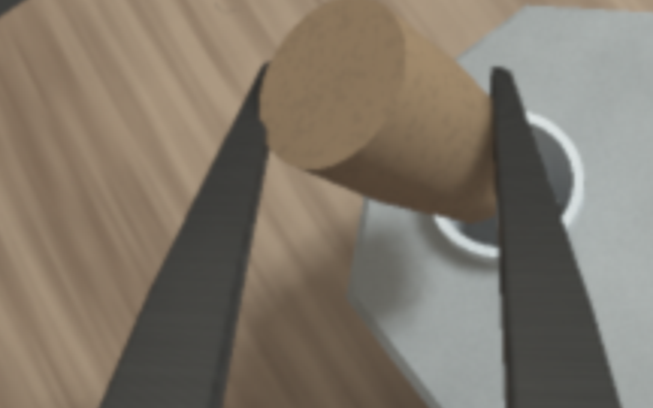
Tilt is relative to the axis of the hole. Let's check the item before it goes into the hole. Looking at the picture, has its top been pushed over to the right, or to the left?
Left
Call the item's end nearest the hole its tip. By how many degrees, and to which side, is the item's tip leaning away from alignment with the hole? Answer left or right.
25 degrees, right
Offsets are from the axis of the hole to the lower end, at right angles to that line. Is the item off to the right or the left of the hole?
It's off to the left.
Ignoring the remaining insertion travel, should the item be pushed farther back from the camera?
Yes.
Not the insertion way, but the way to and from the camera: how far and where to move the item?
5.7 mm farther from the camera
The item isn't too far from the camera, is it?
No, it isn't.
